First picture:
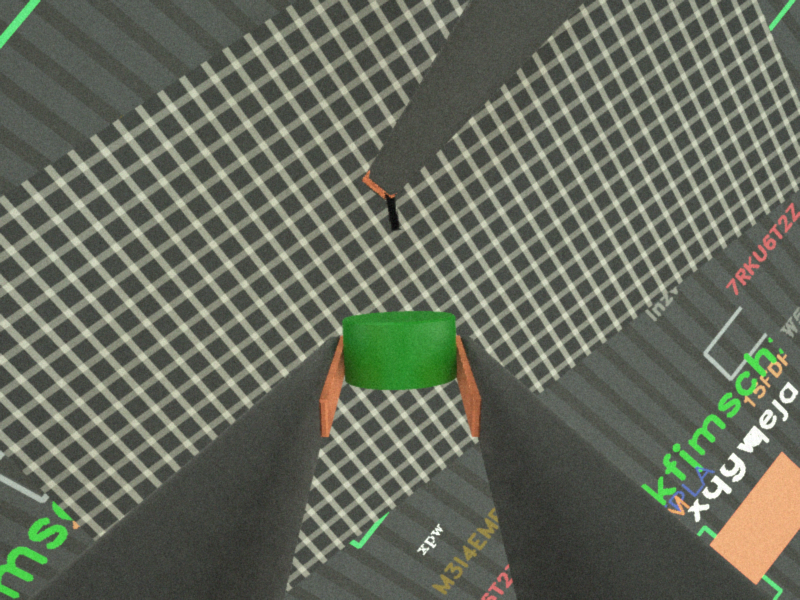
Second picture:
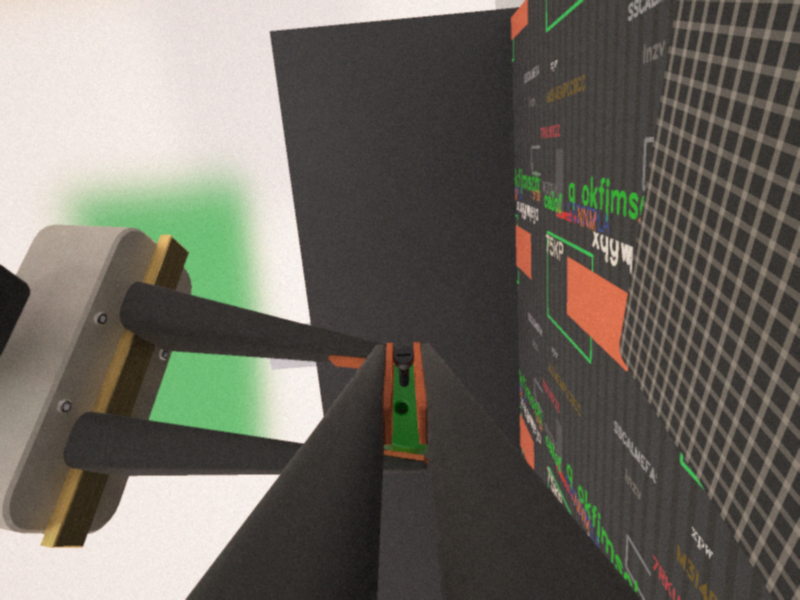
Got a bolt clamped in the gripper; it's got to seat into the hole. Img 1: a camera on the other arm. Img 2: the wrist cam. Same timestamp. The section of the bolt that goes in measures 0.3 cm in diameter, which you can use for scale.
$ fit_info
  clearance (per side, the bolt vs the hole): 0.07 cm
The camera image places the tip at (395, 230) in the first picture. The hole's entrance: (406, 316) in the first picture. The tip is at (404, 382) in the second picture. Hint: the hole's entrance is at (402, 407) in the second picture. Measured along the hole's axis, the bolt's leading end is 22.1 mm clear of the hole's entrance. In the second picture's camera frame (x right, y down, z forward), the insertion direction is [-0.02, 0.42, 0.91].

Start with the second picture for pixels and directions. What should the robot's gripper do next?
Tilt the bolt's back end 8° toward the bottom of the picture, pivoting on its tip. Move the bolt 1.9 mm toward the bottom of the picture. Then push it straight in.

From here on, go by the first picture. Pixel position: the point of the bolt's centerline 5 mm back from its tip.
(392, 211)

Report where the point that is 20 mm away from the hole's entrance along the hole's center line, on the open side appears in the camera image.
(403, 238)

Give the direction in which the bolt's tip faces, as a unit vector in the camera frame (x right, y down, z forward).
[0.17, 0.98, 0.13]

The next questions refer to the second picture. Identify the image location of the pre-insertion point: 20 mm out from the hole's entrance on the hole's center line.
(403, 391)

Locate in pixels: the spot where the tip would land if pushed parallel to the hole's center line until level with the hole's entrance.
(402, 402)

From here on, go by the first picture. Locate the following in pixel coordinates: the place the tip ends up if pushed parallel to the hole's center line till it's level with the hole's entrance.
(399, 317)
